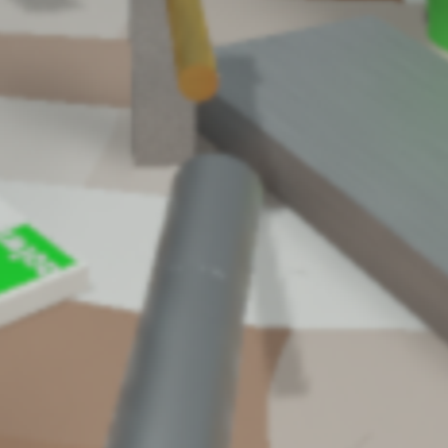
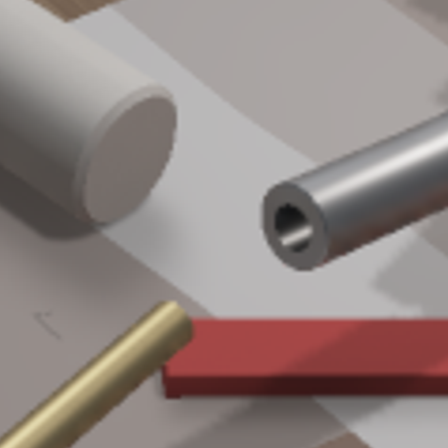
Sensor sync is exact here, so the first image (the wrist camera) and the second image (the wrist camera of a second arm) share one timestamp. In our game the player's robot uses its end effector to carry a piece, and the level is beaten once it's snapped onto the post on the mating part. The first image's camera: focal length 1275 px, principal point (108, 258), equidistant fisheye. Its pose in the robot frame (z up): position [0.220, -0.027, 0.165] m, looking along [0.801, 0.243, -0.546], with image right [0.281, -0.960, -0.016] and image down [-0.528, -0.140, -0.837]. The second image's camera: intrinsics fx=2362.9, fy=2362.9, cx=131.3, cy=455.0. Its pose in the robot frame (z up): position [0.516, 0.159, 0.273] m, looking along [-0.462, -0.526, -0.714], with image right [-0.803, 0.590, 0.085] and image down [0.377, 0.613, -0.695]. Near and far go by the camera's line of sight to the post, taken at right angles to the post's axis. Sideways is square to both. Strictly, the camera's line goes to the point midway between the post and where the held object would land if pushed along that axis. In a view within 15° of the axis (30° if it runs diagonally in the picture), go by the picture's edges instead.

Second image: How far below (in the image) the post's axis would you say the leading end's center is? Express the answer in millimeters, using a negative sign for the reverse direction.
0.8

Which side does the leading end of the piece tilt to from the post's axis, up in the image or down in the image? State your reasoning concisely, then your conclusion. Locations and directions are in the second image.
Leading end at (292, 228)
20 mm back along its center line: (398, 181)
If it were straight, that would be at (378, 153)
The difference has a component of 34.5 px down in the image
At about 7.78 px/mm, that's 34.5 / 7.78 = 4.4 mm
Its back end leans asin(4.4 / 20) = 13° that way, so its leading end points up in the image
=> up

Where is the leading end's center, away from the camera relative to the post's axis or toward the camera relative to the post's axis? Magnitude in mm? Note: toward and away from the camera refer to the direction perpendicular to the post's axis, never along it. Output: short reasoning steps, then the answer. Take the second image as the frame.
The second image: leading end at (292, 228), post at (173, 322)
The first image: leading end at (217, 190), post at (198, 83)
Let g be the gap along the axis, d the offset away from the second image's camera, and s the offset downward in the second image
s ≈ 0.8 mm
In the second image it looks 18.7 mm out along the axis: 0.77 g - 0.64 d = 18.7
In the first image it looks 13.5 mm out along the axis: 0.43 g + 0.85 d + 0.3 s = 13.5
Solving: g = 26.2 mm, d = 2.3 mm
=> away, 2.3 mm
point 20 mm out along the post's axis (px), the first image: (210, 149)
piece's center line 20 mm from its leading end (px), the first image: (197, 295)
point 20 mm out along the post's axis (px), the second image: (270, 239)
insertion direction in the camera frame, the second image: [-0.59, 0.54, -0.60]
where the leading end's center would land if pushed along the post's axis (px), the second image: (168, 336)
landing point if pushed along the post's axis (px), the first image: (200, 98)
